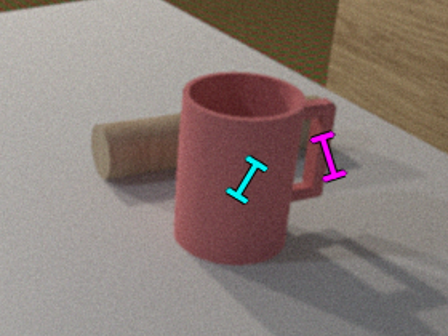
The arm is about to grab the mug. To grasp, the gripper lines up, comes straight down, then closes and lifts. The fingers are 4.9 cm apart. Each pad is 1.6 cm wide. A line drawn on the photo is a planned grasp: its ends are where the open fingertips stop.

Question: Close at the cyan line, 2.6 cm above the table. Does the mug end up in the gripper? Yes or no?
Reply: Yes
